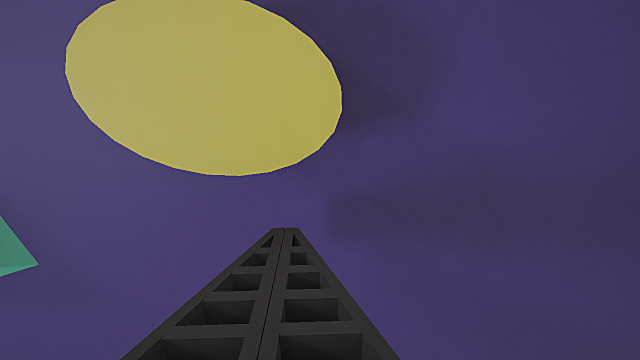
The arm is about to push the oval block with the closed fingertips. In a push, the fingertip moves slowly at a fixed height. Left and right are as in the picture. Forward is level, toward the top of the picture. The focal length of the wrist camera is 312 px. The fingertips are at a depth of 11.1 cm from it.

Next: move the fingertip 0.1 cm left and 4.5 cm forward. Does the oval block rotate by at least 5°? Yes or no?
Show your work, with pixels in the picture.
The push goes from (286, 249) to (278, 123).
In the picture, it goes mostly up.
The center of mass is at (227, 85).
The push's line passes right of the center of mass.
Pushing up, right of the center of mass, turns it counterclockwise.
Answer: Yes
